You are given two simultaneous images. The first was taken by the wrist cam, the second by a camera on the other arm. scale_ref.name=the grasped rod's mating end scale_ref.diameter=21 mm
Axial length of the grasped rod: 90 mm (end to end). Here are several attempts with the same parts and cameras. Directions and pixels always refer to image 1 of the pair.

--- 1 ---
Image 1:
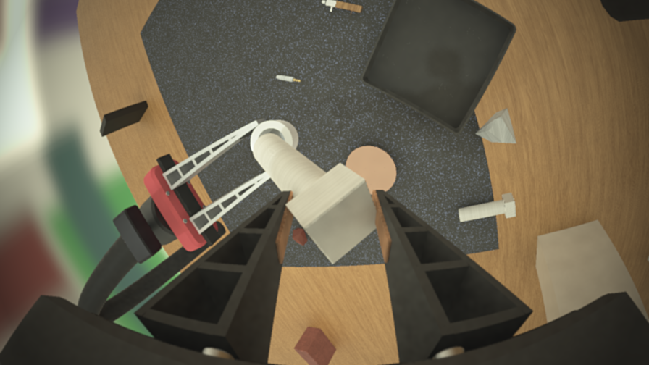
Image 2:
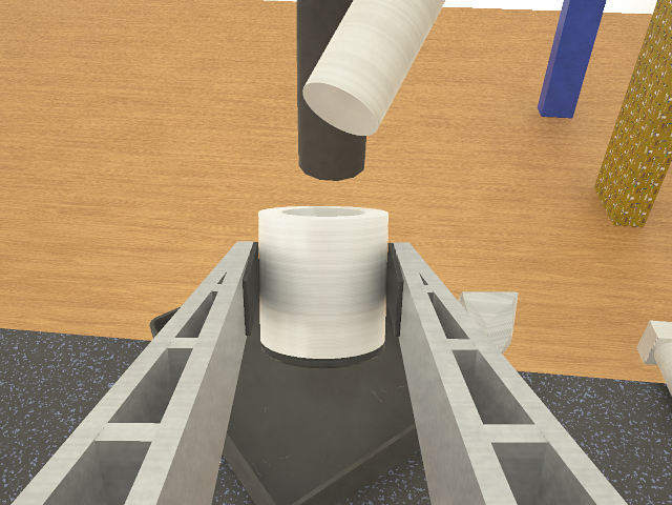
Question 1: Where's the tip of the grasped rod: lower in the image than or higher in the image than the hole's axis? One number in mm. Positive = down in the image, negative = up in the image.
2.1

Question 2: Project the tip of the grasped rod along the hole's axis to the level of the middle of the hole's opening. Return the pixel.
(276, 145)

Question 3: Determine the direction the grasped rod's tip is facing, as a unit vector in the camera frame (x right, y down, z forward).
[-0.50, -0.42, 0.76]

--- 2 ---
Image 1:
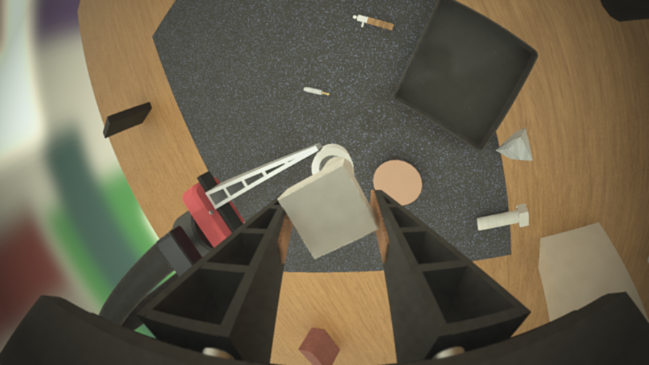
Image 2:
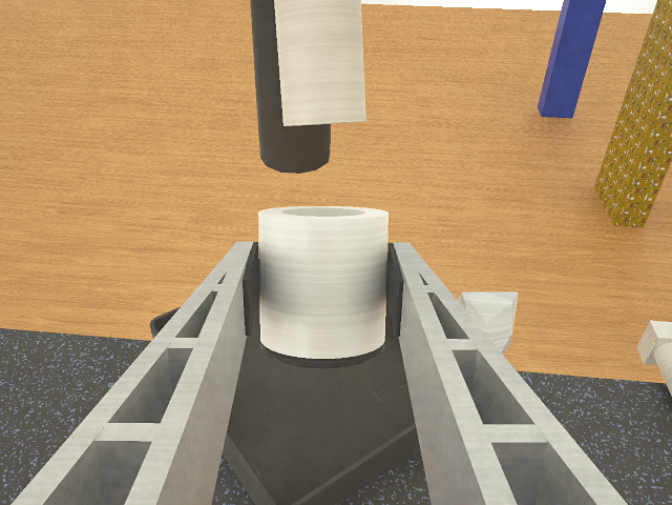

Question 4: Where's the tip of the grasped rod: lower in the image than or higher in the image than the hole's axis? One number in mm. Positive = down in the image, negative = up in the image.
-2.2

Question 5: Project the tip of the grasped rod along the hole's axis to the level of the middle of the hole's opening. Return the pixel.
(338, 165)

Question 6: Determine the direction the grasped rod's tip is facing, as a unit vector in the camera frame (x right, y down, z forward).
[0.10, -0.21, 0.97]

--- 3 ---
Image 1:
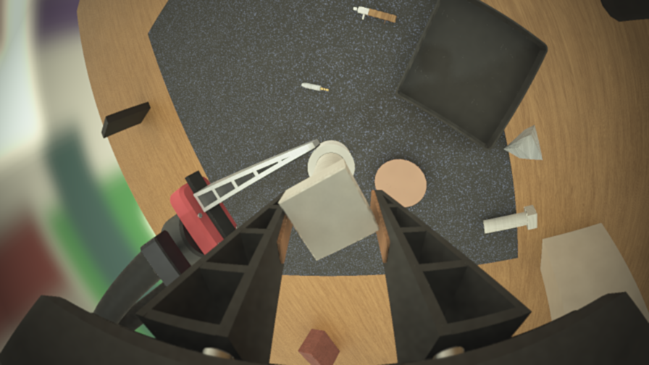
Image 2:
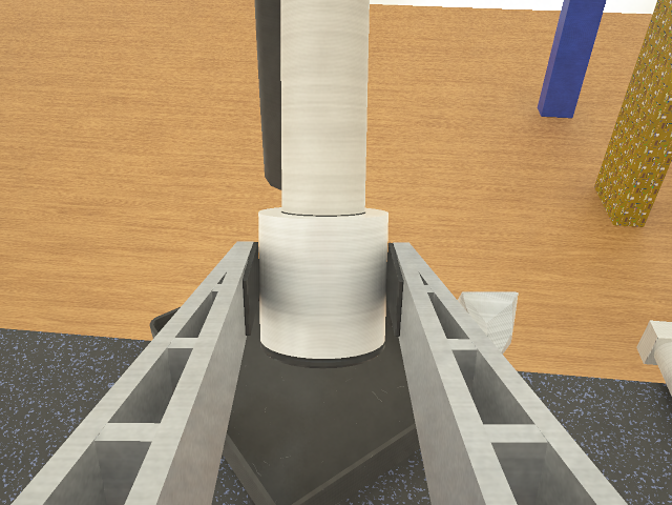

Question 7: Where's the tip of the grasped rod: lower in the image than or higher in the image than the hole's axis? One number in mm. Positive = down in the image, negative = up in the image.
0.0

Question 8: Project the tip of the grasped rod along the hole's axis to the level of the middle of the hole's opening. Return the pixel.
(331, 167)

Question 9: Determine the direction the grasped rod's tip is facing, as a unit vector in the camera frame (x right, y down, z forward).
[0.03, -0.25, 0.97]

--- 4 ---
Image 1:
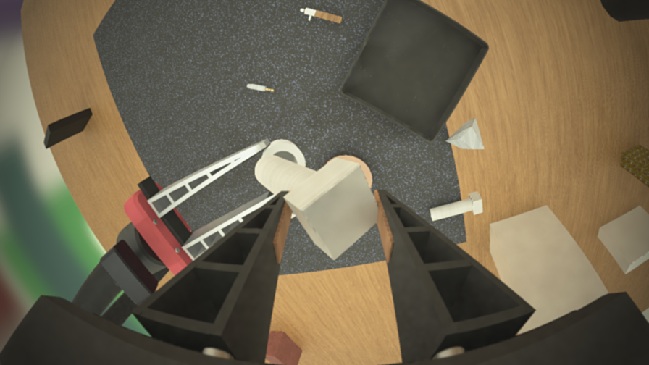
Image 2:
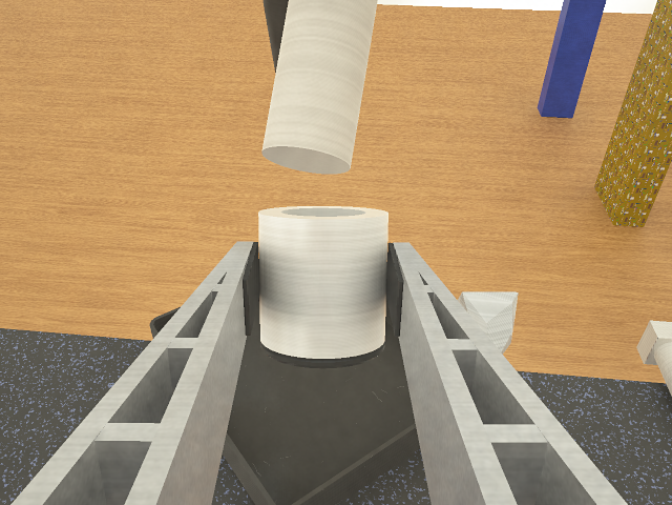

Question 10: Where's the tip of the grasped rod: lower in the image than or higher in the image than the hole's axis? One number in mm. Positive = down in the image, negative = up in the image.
0.5

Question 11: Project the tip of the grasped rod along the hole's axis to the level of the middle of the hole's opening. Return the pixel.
(270, 166)

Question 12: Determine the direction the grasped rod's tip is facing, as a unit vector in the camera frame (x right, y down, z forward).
[-0.50, -0.22, 0.84]

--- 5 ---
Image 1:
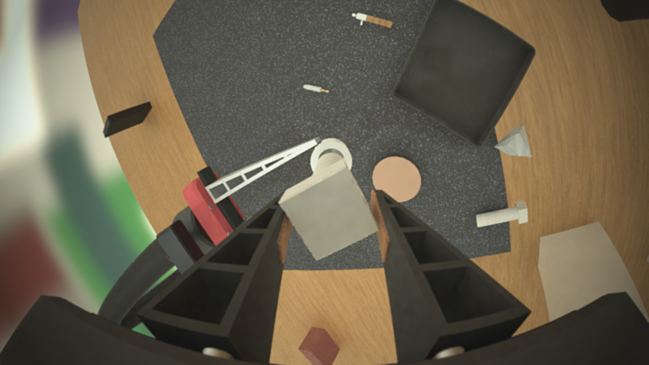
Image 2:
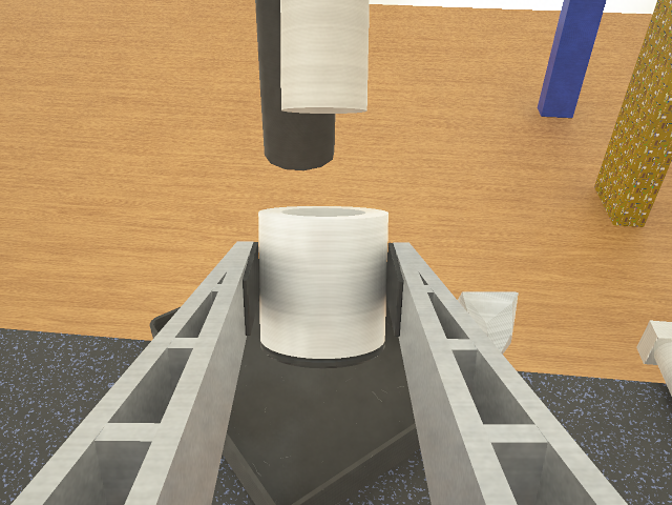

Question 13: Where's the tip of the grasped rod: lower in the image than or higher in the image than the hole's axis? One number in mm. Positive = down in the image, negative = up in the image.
0.0

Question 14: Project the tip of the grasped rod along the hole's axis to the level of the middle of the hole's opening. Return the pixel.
(331, 161)

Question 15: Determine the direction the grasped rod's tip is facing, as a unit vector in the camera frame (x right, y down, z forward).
[0.03, -0.25, 0.97]

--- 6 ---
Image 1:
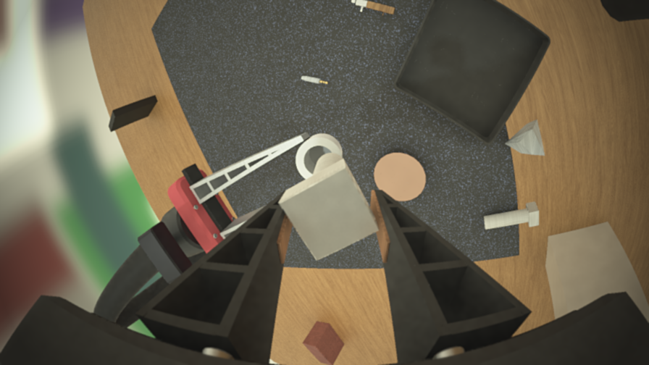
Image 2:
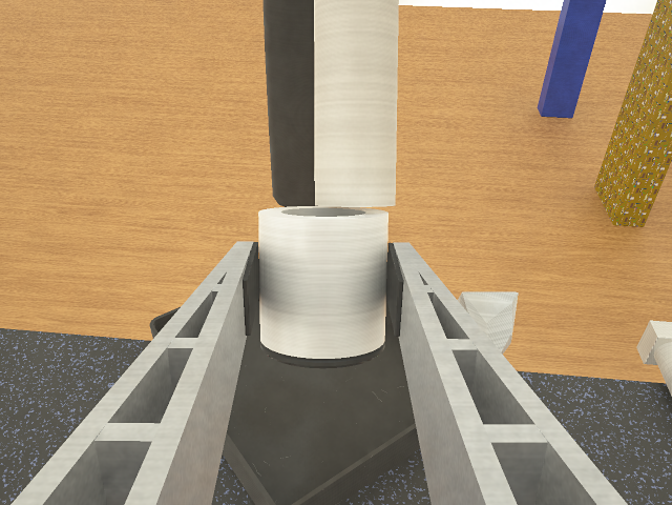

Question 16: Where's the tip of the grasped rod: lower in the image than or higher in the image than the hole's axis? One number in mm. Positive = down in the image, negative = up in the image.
4.6

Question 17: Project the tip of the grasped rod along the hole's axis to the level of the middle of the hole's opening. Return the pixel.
(331, 167)

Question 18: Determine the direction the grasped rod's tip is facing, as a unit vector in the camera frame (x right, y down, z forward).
[0.03, -0.25, 0.97]
